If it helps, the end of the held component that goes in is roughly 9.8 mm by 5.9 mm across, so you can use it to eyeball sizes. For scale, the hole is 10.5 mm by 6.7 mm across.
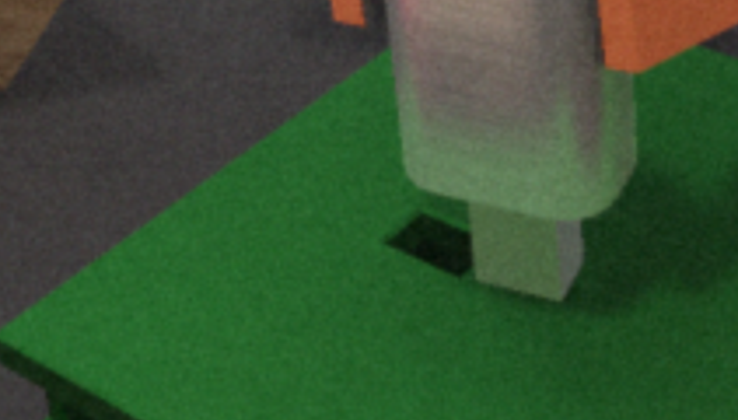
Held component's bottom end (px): [529, 273]
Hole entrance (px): [440, 240]
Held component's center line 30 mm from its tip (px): [510, 39]
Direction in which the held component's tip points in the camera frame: [0.06, 0.87, 0.48]
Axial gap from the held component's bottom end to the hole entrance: 1 mm
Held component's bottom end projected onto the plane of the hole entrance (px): [530, 283]
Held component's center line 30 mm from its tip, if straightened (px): [514, 32]
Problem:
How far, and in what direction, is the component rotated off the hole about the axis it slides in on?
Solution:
13 degrees counterclockwise
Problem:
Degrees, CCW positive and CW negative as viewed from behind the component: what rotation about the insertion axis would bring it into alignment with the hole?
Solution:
-13°
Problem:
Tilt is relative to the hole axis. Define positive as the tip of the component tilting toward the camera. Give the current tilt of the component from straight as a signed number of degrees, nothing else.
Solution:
-2
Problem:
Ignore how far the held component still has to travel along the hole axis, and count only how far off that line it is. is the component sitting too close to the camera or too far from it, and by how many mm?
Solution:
too close to the camera, 8 mm
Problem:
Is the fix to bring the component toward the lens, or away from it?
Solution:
Away from the lens, 8 mm.
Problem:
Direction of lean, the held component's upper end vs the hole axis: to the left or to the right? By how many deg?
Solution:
Left, 1°
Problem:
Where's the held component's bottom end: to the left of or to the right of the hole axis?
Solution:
Right
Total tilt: 2°
